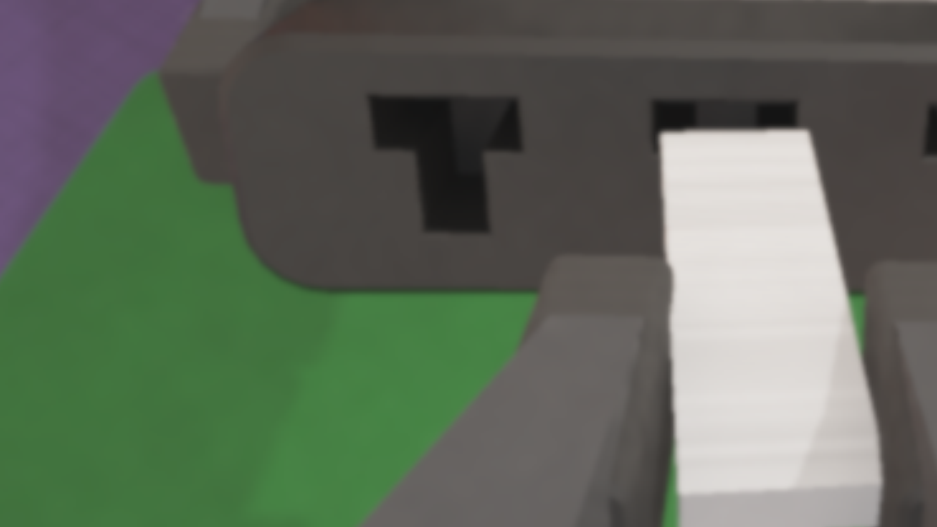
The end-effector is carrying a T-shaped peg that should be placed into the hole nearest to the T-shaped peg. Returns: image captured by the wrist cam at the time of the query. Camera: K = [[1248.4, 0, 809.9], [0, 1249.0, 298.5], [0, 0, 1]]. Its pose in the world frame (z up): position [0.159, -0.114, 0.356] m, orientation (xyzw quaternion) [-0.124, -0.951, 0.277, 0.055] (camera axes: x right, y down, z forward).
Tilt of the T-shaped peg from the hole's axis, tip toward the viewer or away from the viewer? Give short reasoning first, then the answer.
Tip at (734, 194)
30 mm back along its center line: (764, 430)
If it were straight, that would be at (734, 361)
The difference has a component of 73.6 px away from the viewer
At about 12.95 px/mm, that's 73.6 / 12.95 = 5.7 mm
Its rear end leans asin(5.7 / 30) = 11° that way, so its tip points toward the viewer
=> toward

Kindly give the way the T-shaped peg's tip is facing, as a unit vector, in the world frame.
[-0.15, -0.93, -0.34]

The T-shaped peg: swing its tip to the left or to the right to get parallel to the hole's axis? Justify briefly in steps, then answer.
Tip at (734, 194)
30 mm back along its center line: (764, 430)
If it were straight, that would be at (734, 361)
The difference has a component of 31.3 px to the right
At about 14.99 px/mm, that's 31.3 / 14.99 = 2.1 mm
Its rear end leans asin(2.1 / 30) = 4° that way, so its tip points to the left
=> right

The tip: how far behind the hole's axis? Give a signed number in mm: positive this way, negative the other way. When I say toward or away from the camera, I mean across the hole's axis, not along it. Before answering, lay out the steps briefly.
Tip at (734, 194), hole at (725, 170)
Gap along the axis ≈ 13.0 mm
Pushed straight in, it lands at (734, 145)
Its miss has a component of 25.5 px toward the viewer
Scale that way ≈ 9.79 px/mm
Offset = 25.5 / 9.79 = 2.6 mm
=> -2.6

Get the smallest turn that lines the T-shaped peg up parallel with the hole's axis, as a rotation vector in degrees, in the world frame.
[11, -1, -3]
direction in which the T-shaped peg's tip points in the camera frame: [-0.12, -0.60, 0.79]
